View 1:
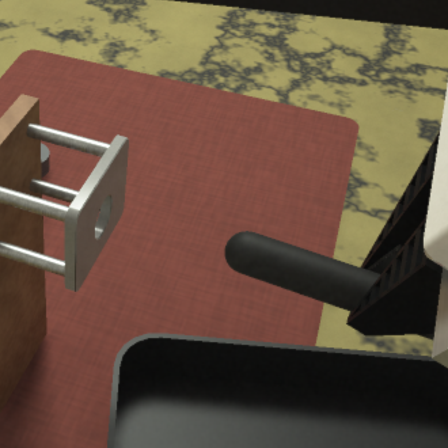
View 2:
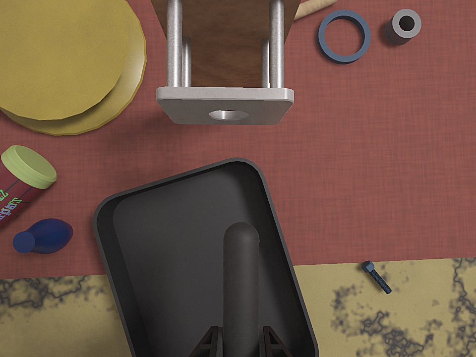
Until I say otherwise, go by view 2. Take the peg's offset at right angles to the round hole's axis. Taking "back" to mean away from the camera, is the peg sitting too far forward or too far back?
too far back
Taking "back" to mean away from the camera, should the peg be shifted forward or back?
forward
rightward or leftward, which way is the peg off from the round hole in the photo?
rightward
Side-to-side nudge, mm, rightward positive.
-4.9 mm
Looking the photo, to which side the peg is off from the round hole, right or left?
Right
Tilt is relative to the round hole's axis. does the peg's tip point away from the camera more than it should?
no
